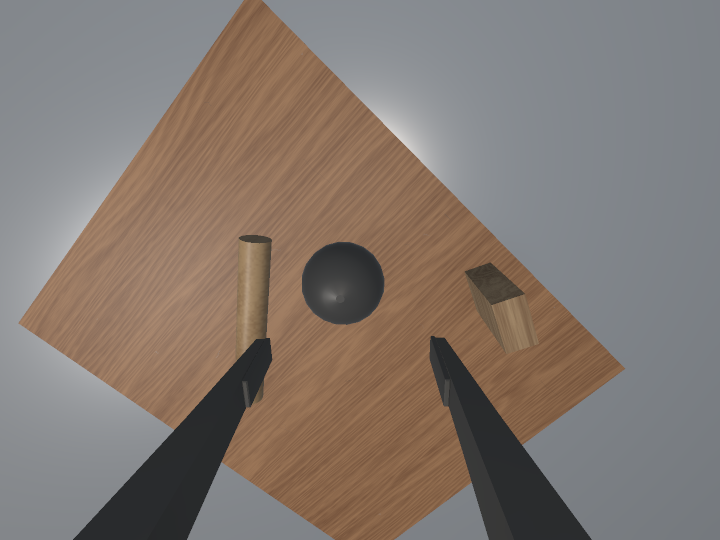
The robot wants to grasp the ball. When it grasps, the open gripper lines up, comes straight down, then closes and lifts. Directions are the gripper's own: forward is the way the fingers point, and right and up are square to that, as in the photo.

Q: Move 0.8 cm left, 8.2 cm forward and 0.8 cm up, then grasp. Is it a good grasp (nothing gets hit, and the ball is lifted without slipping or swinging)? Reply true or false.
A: true

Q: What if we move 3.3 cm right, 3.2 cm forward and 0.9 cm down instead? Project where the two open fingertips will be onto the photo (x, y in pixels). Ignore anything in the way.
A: (343, 334) and (478, 333)

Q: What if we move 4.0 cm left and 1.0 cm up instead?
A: (188, 331) and (347, 330)

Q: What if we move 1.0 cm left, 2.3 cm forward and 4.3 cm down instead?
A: (271, 393) and (404, 392)

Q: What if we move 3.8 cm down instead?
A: (278, 412) and (427, 411)
